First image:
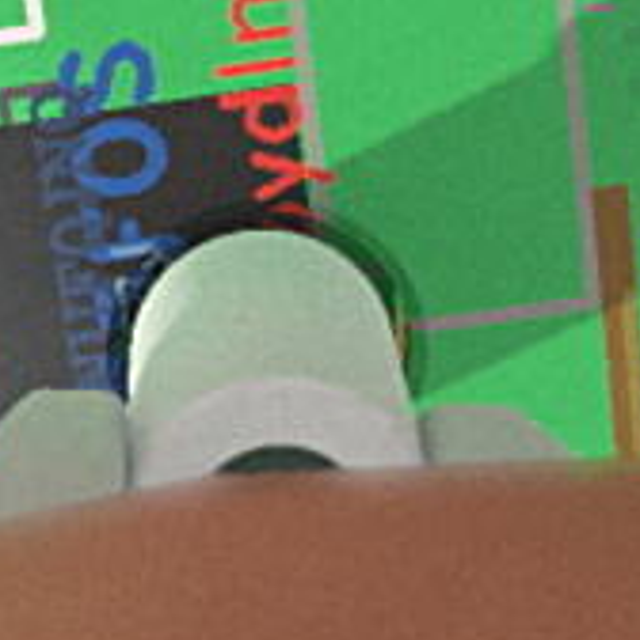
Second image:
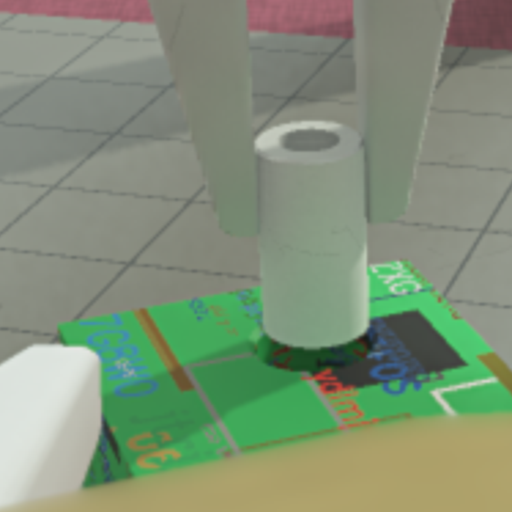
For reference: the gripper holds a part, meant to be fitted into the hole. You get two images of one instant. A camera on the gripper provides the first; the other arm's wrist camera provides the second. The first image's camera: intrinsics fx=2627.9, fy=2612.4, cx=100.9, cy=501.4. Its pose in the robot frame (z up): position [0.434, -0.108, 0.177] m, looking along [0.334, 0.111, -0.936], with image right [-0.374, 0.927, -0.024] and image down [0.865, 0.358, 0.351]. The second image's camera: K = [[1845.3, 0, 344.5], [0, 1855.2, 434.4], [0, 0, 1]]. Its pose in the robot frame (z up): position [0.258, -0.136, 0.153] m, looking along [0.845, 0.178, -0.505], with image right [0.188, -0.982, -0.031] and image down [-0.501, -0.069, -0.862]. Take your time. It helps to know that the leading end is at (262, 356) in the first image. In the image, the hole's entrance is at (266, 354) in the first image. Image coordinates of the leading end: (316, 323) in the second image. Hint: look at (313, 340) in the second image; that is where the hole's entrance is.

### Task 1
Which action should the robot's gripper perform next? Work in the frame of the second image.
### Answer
Shift the part 0.7 mm away from the camera. Then guide it straight in.
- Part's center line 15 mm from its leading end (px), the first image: (271, 449)
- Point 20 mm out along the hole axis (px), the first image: (281, 479)
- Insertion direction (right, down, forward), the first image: [0.02, -0.35, 0.94]
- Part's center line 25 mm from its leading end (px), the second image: (308, 144)
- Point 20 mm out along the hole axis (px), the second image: (306, 201)
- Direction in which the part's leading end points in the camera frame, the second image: [0.03, 0.86, 0.50]
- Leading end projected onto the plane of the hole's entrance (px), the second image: (316, 343)
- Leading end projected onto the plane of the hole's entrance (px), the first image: (260, 340)
